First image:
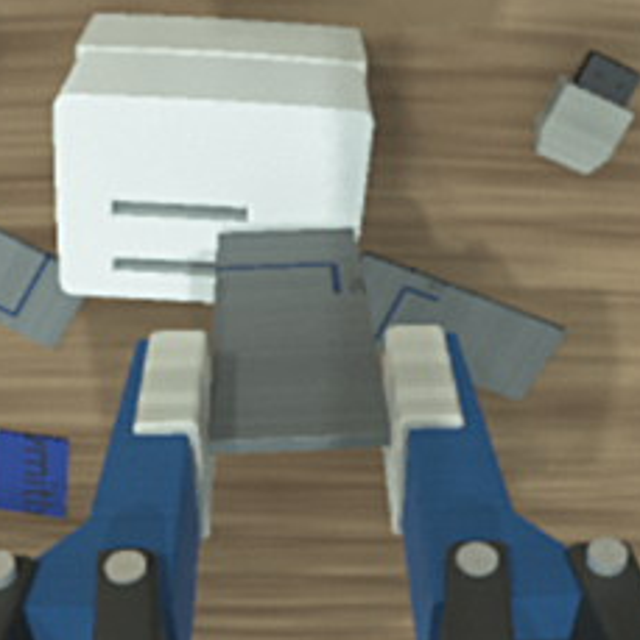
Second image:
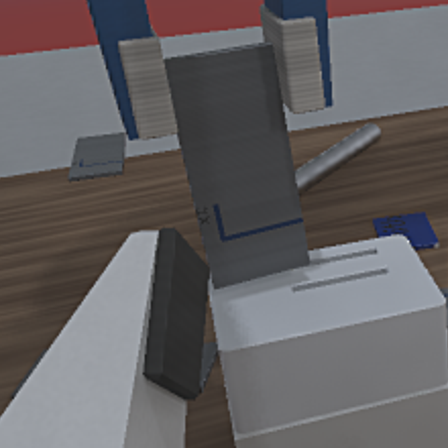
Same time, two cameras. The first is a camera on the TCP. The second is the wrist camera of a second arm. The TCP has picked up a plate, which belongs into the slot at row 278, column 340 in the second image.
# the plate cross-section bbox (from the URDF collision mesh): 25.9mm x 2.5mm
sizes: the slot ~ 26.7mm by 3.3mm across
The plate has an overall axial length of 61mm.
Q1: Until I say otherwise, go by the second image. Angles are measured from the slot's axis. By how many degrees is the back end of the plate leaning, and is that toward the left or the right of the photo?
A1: 2°, toward the left.
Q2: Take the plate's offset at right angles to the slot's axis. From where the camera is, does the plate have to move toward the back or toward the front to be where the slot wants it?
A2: back
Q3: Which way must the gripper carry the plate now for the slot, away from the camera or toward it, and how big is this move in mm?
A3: Away from the camera, 1.5 mm.
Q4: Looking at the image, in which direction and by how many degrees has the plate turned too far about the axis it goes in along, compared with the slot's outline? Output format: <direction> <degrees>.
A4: counterclockwise 6
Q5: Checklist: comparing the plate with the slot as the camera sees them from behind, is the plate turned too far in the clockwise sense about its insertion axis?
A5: No
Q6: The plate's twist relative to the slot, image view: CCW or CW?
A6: CCW
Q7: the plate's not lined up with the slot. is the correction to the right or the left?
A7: to the right
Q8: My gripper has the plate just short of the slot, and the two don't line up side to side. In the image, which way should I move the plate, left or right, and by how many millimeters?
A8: Right, 20.4 mm
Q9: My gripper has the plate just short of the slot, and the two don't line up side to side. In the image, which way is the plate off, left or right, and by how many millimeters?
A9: Left, 20.4 mm
